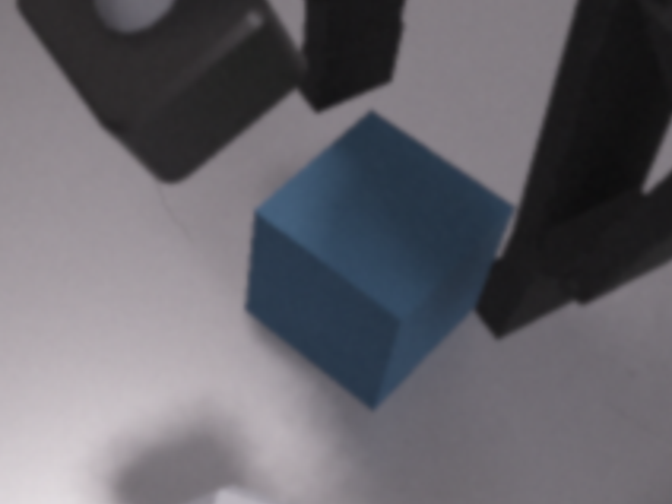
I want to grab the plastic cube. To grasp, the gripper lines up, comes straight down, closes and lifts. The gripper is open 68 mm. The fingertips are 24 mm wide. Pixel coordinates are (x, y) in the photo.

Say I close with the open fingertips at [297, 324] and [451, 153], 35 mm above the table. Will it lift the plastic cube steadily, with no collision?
Yes.
